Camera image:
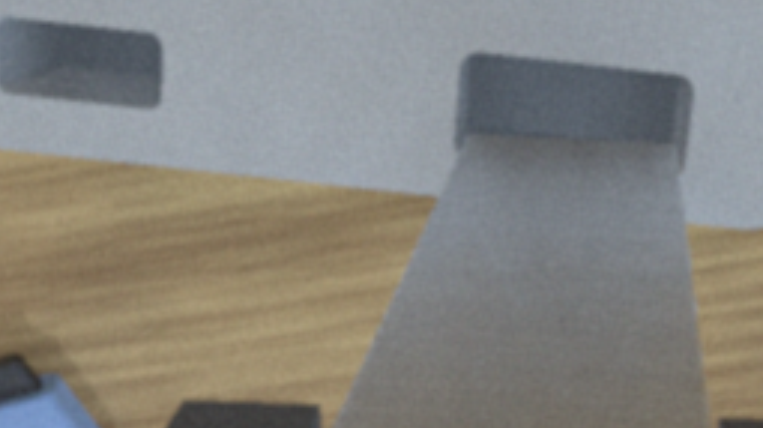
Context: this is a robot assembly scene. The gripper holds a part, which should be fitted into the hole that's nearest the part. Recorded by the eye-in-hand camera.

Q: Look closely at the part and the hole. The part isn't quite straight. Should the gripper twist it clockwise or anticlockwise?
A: clockwise

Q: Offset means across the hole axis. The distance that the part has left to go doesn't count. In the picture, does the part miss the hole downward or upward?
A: It misses downward in the picture.

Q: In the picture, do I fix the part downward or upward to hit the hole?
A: Fix it upward in the picture.

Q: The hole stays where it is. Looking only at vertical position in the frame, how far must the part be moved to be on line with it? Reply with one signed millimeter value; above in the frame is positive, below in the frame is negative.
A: +7.6 mm

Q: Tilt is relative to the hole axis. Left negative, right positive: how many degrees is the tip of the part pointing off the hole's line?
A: 2°

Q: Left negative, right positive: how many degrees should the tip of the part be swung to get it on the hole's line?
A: -2°
